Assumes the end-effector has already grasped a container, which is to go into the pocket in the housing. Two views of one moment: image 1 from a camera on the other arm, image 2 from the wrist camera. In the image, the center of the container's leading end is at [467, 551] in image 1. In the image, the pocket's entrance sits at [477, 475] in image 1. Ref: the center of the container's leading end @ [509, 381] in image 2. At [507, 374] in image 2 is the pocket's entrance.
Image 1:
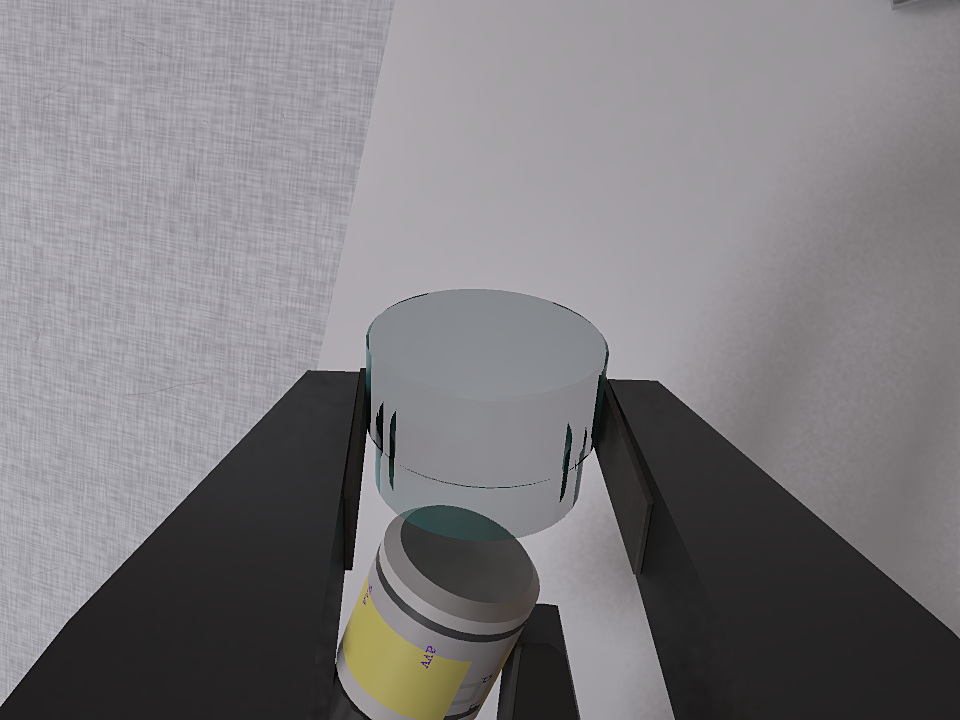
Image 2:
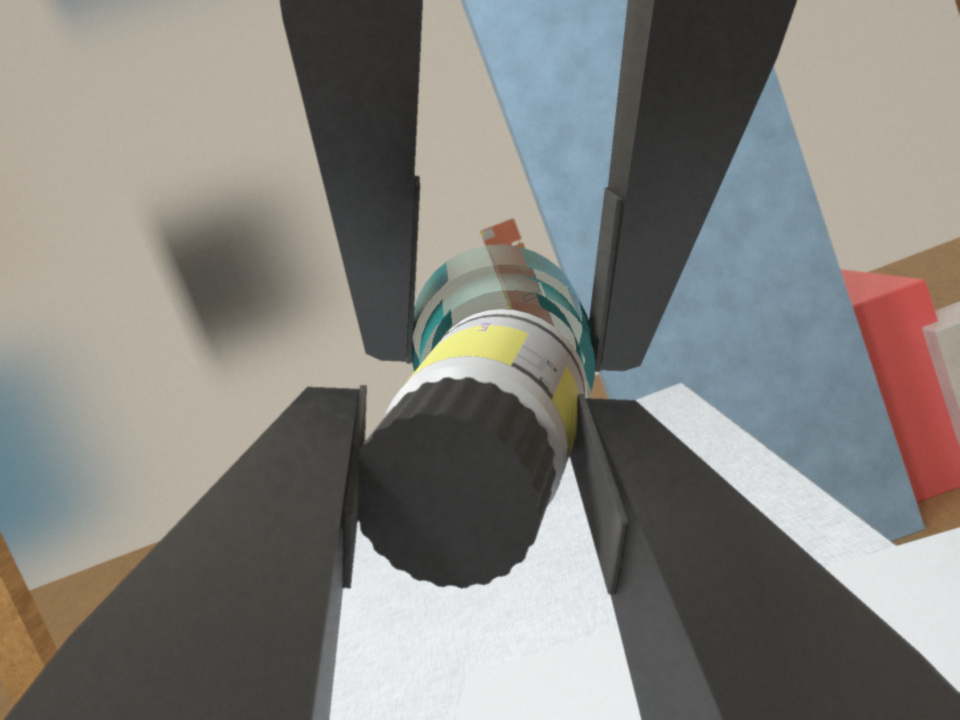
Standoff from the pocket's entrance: 12 mm
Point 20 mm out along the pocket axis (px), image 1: [470, 576]
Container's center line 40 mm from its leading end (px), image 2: [445, 498]
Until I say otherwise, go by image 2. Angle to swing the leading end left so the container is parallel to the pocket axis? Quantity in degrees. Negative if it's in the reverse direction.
16
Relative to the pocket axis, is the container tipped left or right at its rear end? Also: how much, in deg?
Left, 16°
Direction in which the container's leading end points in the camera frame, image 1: [0.35, -0.84, -0.42]
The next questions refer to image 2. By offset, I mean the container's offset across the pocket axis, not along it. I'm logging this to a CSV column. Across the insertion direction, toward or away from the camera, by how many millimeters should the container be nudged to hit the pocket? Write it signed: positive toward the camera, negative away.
-4
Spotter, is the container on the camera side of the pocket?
Yes
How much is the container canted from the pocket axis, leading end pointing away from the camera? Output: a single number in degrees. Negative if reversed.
5
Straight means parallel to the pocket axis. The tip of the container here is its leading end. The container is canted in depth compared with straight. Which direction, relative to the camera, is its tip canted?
Away from the camera
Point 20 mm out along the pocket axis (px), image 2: [519, 424]
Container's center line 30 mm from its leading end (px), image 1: [406, 683]
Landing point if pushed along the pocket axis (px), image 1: [471, 490]
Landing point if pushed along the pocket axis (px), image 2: [503, 354]
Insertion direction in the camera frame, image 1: [0.06, -0.88, -0.47]
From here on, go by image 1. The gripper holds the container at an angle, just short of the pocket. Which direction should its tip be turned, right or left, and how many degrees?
Left, 17 degrees
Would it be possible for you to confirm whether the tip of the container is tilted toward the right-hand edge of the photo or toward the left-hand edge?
It is tilted toward the right-hand edge.
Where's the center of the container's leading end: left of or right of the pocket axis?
Left
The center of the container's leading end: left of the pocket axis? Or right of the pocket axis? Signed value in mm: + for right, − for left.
-1
